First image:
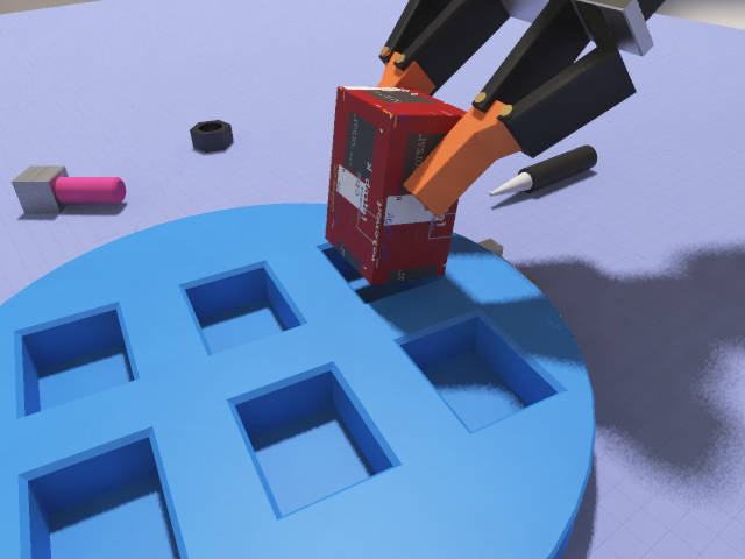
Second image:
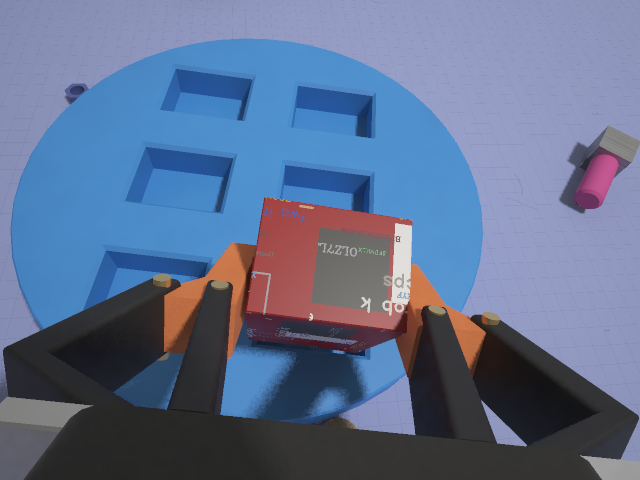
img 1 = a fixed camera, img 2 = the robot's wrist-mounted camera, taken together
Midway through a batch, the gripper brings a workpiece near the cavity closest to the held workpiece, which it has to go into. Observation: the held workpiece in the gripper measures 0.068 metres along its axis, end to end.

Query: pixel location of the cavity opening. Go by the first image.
[378, 261]

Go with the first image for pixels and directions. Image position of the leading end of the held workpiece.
[382, 256]

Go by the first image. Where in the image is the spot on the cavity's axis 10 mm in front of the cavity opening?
[377, 242]

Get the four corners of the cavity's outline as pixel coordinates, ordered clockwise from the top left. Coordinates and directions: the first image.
[321, 246], [388, 227], [440, 276], [366, 300]

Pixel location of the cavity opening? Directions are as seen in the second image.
[315, 309]

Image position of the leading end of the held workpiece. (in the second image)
[307, 305]

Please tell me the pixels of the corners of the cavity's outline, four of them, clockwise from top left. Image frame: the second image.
[268, 267], [367, 279], [365, 355], [256, 342]

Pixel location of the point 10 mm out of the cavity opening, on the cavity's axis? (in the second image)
[317, 301]

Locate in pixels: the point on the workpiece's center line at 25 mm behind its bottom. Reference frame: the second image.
[315, 293]

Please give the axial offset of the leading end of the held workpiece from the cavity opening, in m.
0.005

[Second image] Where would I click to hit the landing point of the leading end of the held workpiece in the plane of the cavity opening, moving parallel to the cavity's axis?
[307, 309]

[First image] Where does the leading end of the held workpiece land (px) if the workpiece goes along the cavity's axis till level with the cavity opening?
[382, 264]

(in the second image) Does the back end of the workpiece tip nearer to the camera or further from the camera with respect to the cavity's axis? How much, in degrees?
10 degrees nearer

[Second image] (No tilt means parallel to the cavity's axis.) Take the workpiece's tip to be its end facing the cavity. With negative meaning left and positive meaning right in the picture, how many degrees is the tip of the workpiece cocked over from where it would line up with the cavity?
-5°

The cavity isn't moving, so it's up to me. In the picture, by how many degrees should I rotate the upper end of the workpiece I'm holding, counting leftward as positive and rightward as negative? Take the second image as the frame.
5°

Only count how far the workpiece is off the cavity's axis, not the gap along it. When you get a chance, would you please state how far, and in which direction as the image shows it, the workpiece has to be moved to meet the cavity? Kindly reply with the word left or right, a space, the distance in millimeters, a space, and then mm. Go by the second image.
right 4 mm

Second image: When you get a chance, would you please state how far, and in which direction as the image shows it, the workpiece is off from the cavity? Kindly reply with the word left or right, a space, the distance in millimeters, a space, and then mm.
left 4 mm
